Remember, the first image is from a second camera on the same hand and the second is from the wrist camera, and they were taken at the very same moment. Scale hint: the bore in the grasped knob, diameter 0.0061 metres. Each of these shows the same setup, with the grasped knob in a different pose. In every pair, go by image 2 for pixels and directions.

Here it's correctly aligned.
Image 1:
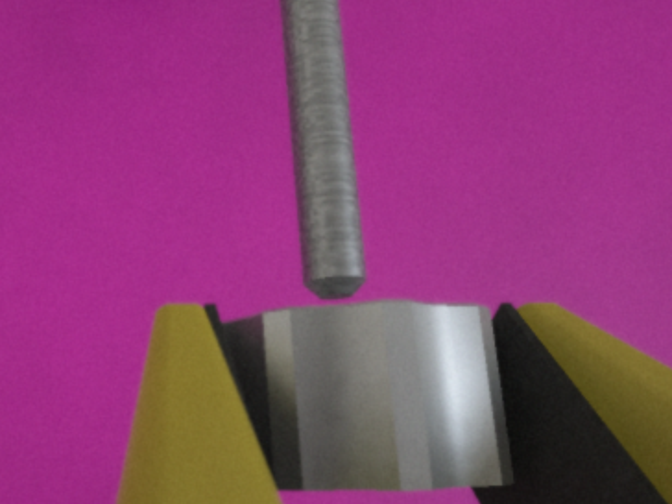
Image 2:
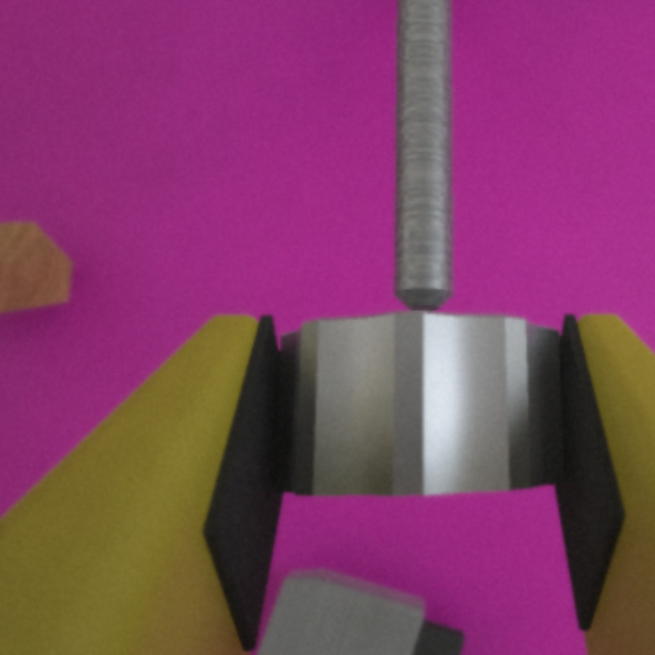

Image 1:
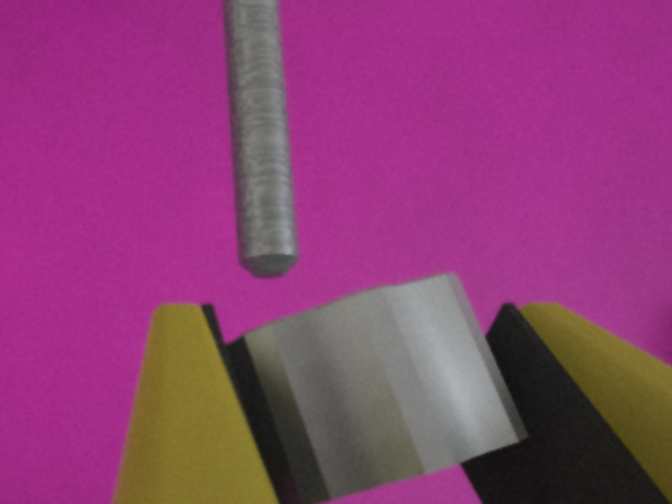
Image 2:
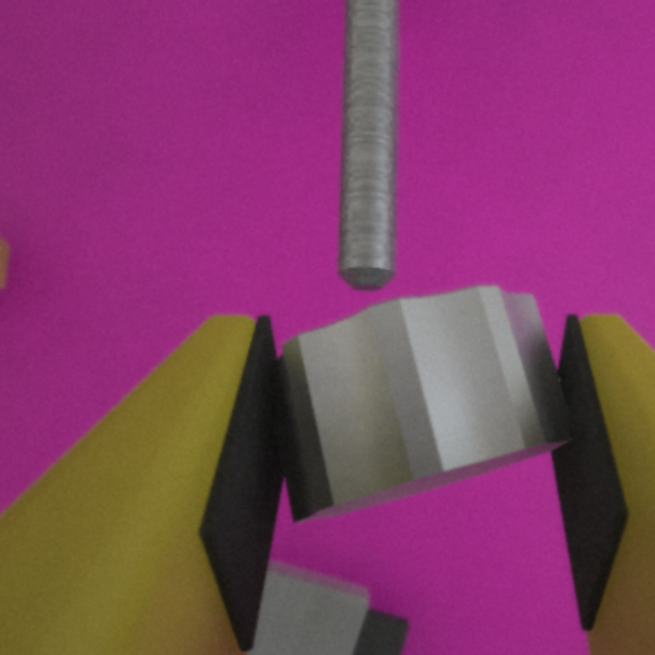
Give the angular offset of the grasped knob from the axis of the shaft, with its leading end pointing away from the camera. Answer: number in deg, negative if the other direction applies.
+6
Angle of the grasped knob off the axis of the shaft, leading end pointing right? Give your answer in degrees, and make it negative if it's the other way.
-14
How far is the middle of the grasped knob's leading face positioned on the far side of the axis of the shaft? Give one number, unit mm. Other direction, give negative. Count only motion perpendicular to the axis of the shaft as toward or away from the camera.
-2
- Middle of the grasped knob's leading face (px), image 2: (404, 336)
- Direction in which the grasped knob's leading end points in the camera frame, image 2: [-0.28, -0.92, 0.27]

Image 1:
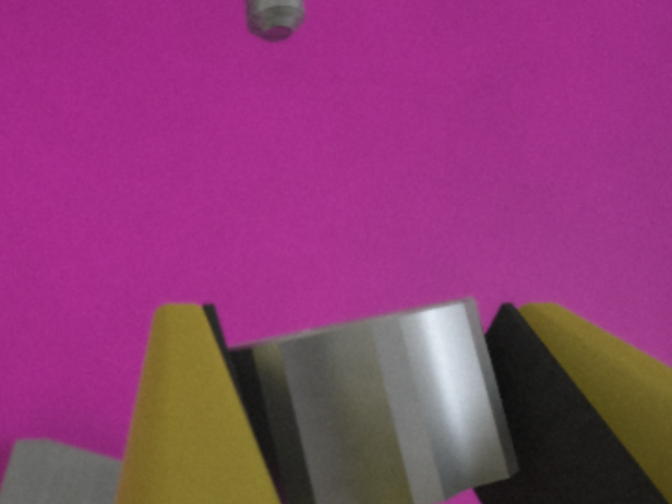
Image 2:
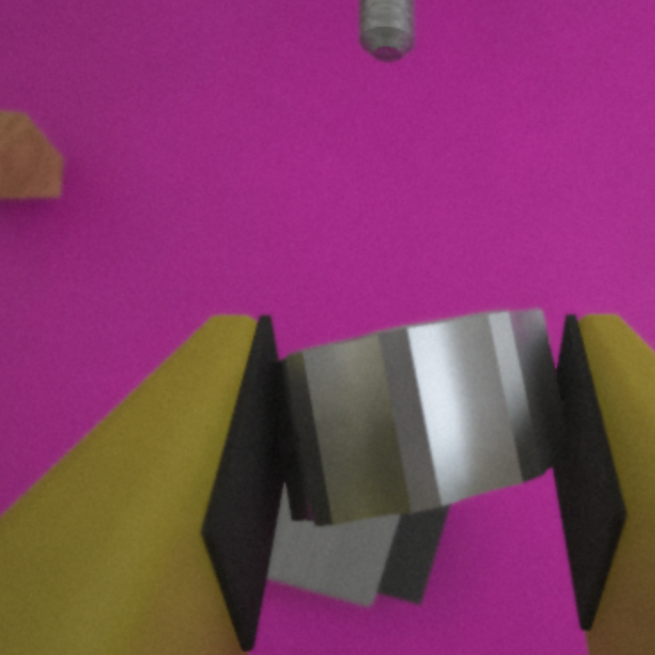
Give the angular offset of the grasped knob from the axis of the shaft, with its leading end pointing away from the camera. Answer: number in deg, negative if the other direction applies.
-4
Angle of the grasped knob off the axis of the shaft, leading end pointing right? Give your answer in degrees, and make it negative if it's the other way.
-10
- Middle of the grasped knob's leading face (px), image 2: (408, 337)
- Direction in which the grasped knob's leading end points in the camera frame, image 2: [-0.21, -0.97, 0.11]
